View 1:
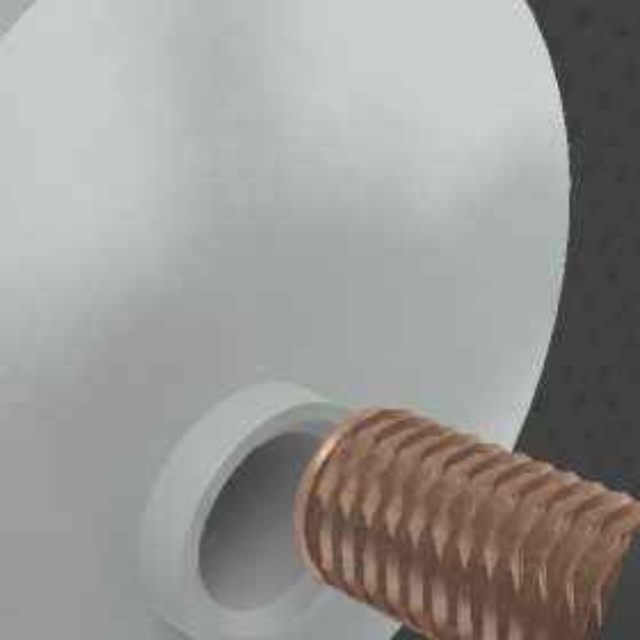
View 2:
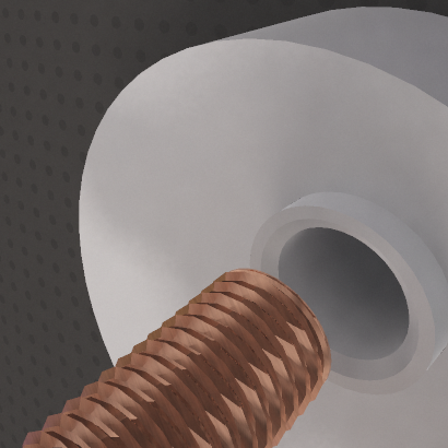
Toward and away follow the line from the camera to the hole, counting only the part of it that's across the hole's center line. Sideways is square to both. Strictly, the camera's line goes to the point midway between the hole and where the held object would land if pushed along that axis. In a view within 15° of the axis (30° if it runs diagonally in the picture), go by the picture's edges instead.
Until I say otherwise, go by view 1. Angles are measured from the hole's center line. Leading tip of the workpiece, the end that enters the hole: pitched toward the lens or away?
Away
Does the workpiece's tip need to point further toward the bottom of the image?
No
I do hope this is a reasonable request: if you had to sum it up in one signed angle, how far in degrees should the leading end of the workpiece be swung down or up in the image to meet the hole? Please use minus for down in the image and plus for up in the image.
+1.8°
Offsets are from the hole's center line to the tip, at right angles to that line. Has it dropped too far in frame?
No
